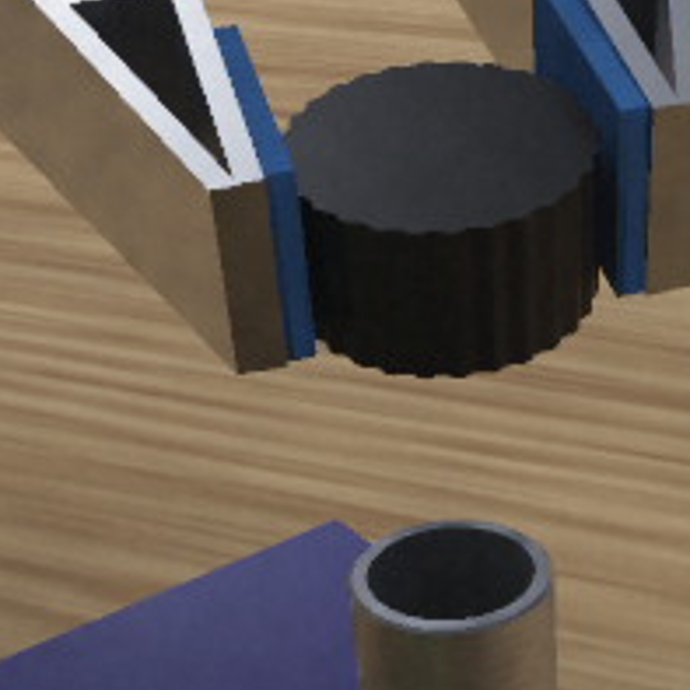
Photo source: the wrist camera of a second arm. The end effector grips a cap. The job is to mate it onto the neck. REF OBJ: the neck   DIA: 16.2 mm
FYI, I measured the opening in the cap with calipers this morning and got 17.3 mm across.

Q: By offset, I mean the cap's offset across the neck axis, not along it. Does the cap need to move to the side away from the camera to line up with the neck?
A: No
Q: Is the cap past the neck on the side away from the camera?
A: Yes
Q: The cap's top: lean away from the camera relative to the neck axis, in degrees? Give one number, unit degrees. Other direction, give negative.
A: -10
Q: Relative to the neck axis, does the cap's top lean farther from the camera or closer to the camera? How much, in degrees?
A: closer, 10 deg
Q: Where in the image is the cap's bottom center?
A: (446, 285)
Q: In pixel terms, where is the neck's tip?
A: (450, 572)
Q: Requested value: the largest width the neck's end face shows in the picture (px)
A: 206 px
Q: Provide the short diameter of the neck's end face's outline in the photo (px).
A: 113 px
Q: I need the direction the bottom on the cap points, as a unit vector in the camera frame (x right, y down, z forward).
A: [0.05, 0.67, 0.74]
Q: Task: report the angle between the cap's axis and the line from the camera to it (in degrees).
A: 56 deg
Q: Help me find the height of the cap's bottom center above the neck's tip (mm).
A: 23.7 mm
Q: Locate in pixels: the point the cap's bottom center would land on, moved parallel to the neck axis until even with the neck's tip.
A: (462, 566)
